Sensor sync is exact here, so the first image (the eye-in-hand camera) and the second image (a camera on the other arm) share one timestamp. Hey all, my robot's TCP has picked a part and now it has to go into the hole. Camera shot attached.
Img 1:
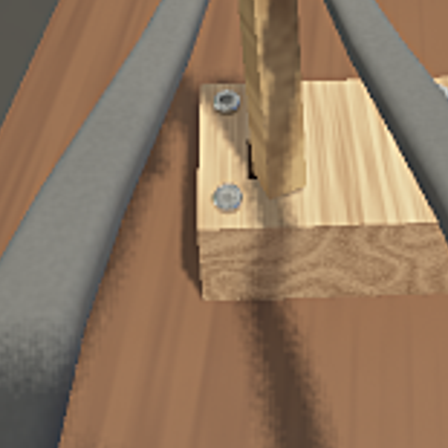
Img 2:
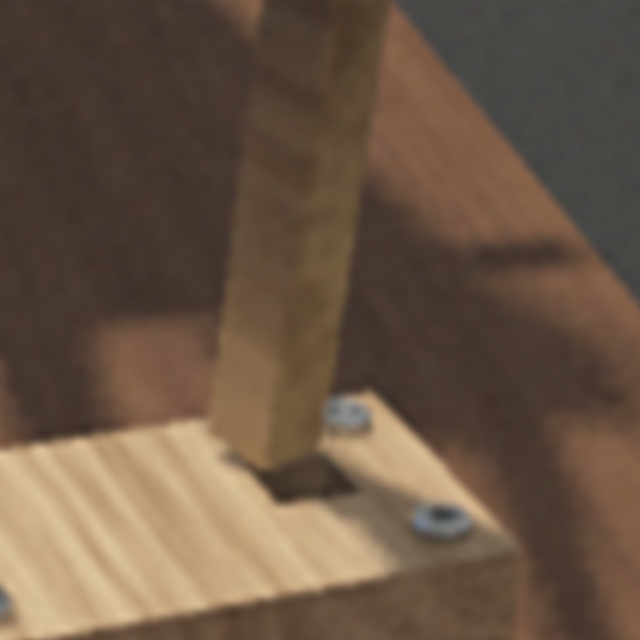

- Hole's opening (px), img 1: (269, 159)
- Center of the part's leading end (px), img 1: (279, 177)
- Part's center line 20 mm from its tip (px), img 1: (273, 95)
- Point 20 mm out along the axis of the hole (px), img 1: (269, 88)
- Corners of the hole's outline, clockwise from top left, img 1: (246, 140), (290, 139), (293, 178), (247, 179)
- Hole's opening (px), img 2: (302, 479)
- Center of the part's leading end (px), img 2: (264, 440)
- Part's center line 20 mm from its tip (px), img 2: (291, 250)
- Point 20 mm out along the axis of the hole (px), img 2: (310, 278)
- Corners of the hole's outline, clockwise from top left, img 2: (241, 465), (326, 451), (363, 492), (277, 507)
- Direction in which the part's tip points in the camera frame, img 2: [-0.14, 0.75, 0.65]
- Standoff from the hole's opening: 1.6 mm
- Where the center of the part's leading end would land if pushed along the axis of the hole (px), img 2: (263, 456)
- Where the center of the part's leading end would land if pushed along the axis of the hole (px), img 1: (279, 183)
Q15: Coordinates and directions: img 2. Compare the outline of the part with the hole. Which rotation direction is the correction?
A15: Clockwise
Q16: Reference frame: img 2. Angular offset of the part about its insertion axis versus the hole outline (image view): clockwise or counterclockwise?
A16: counterclockwise
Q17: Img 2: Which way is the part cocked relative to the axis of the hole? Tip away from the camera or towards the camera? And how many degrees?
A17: 5 degrees away
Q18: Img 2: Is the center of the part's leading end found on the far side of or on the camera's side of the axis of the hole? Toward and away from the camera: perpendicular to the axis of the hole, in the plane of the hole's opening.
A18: Far side
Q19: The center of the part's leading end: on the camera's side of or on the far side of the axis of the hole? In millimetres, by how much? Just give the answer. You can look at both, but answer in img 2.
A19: 4.2 mm to the far side
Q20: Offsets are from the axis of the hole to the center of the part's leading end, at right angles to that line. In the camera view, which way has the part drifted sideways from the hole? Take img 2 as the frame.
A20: To the left
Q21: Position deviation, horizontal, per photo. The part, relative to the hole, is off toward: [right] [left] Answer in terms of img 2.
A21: Left
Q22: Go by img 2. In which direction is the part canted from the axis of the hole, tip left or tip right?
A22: Left
